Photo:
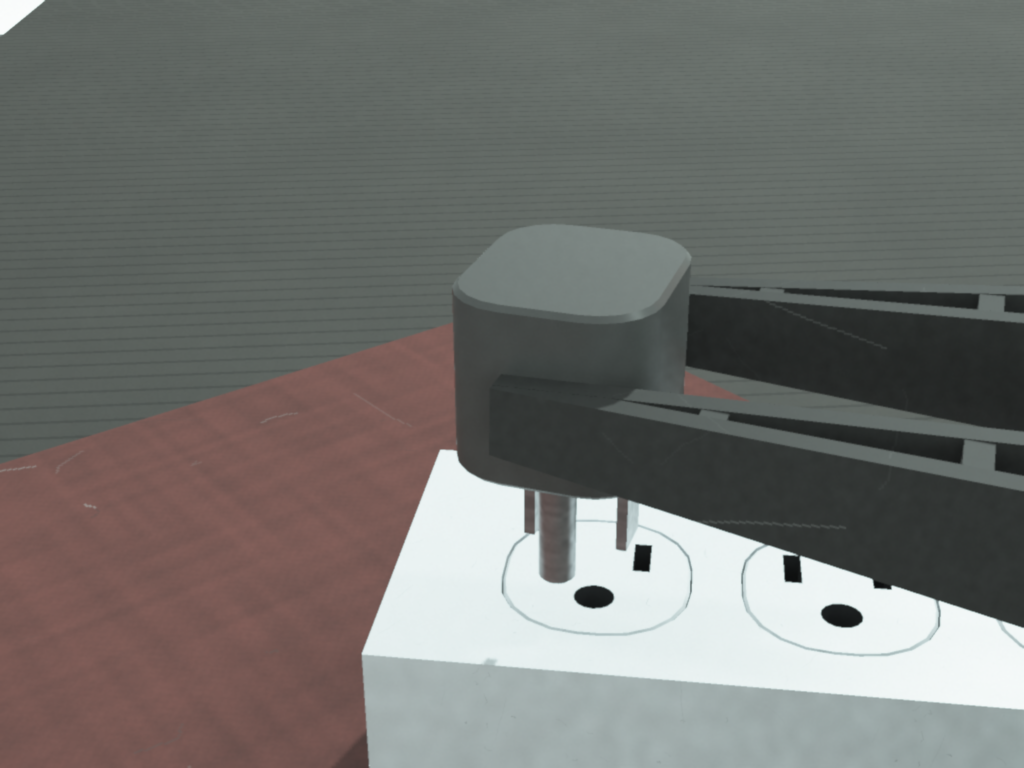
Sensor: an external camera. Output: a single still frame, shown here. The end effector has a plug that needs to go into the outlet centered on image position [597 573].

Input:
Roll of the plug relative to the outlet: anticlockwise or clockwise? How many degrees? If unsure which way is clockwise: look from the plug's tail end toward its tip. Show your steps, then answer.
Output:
Across its tip, its midline runs from (519, 542) to (622, 561)
Matched to the outlet, that would run from (517, 548) to (624, 555)
So it's rolled about 11° clockwise
Answer: clockwise, 11°
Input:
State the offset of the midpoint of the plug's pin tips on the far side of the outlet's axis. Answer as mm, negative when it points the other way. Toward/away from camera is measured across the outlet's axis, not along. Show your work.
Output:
Tip at (570, 552), outlet at (597, 573)
Gap along the axis ≈ 14.4 mm
Pushed straight in, it lands at (568, 640)
Its miss has a component of 67.8 px nearer to the camera
Scale that way ≈ 4.12 px/mm
Offset = 67.8 / 4.12 = 16.5 mm
Answer: -16.5
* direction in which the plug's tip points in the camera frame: [0.01, 0.90, 0.44]
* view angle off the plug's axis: 57°
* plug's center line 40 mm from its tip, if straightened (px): (574, 268)
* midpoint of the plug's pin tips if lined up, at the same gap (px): (599, 489)
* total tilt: 0°
